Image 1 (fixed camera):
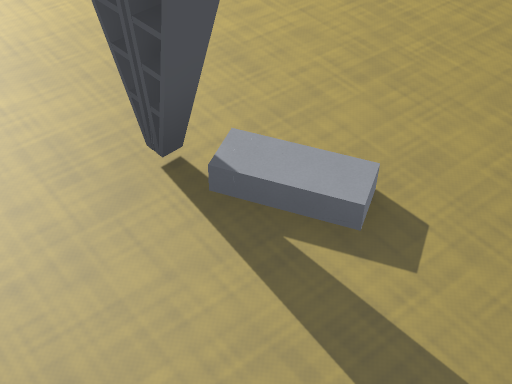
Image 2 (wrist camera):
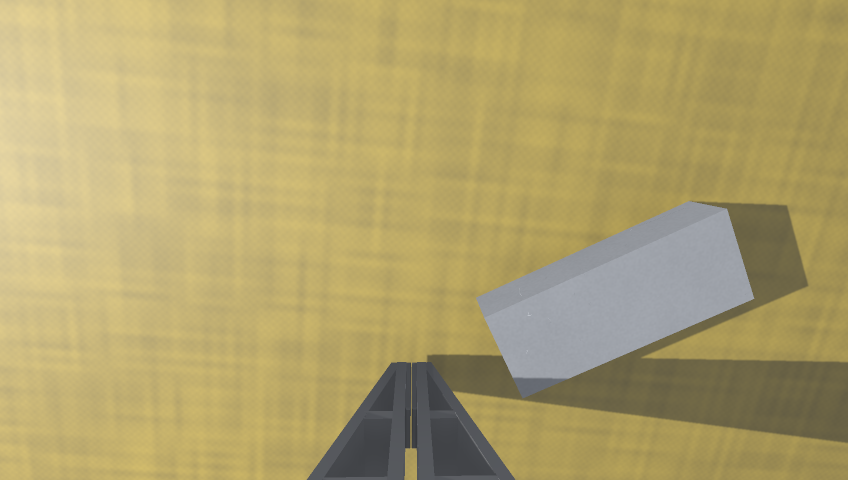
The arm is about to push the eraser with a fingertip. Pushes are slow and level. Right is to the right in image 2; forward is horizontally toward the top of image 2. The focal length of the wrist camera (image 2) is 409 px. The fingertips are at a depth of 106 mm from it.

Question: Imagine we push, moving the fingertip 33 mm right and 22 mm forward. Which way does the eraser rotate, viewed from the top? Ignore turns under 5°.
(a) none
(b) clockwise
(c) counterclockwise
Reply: b

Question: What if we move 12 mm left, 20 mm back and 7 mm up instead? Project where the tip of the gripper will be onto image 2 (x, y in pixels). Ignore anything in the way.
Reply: (366, 464)

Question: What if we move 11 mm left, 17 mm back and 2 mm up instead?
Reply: (371, 443)
